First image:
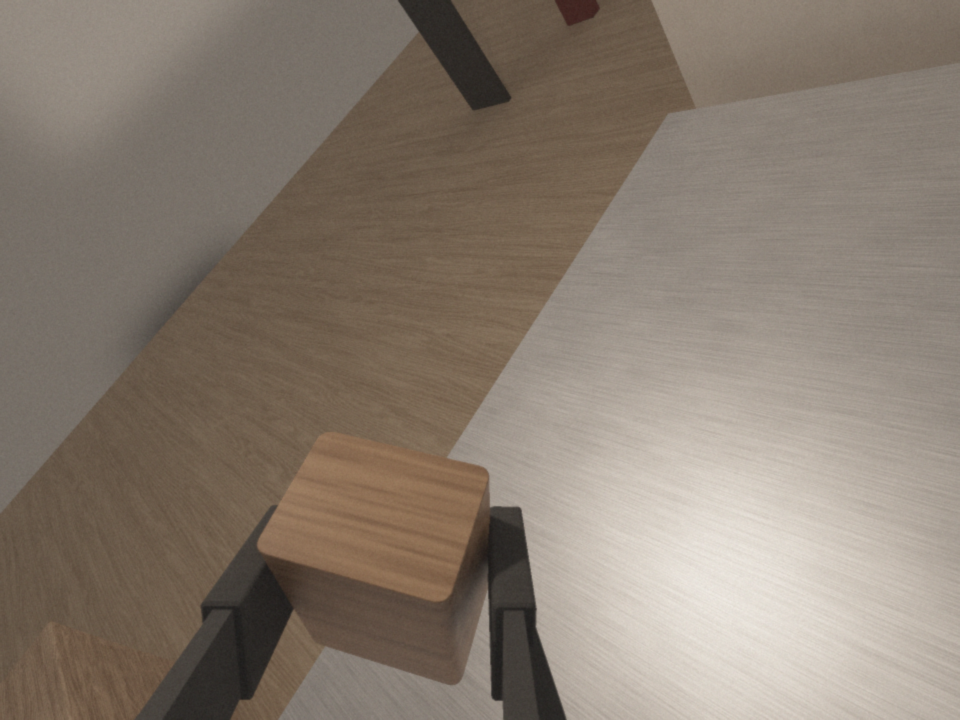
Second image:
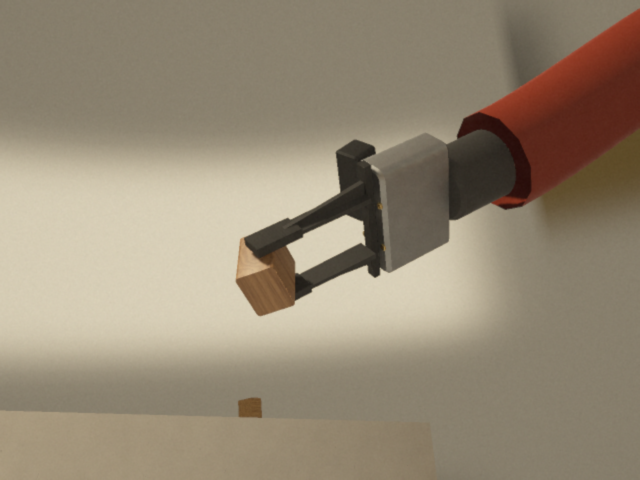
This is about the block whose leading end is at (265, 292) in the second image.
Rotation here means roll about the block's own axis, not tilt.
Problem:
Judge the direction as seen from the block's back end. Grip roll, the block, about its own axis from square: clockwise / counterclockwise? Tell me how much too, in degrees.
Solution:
Clockwise, 16°
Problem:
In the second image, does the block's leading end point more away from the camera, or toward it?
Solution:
Toward
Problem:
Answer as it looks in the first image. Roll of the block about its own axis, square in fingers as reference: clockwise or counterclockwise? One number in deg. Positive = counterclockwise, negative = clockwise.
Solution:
-16
